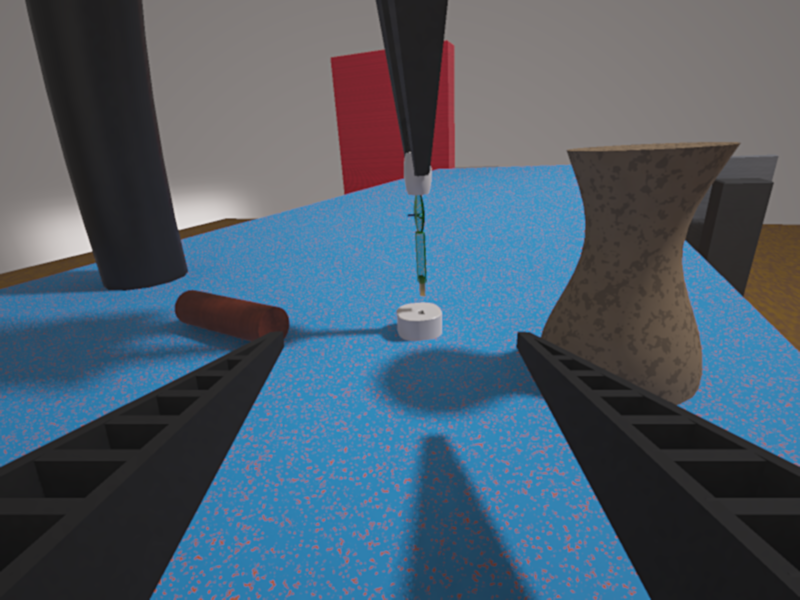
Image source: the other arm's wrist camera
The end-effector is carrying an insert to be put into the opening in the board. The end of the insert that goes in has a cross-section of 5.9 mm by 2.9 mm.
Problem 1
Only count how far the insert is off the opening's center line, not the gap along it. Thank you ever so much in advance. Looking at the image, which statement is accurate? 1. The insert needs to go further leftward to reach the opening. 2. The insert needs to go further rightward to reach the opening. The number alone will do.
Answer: 1
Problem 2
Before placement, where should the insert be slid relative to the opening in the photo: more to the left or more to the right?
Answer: It should be slid more to the left.
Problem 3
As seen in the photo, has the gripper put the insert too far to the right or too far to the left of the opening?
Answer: It has put it too far to the right.
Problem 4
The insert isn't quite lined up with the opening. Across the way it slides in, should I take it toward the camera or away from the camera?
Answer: toward
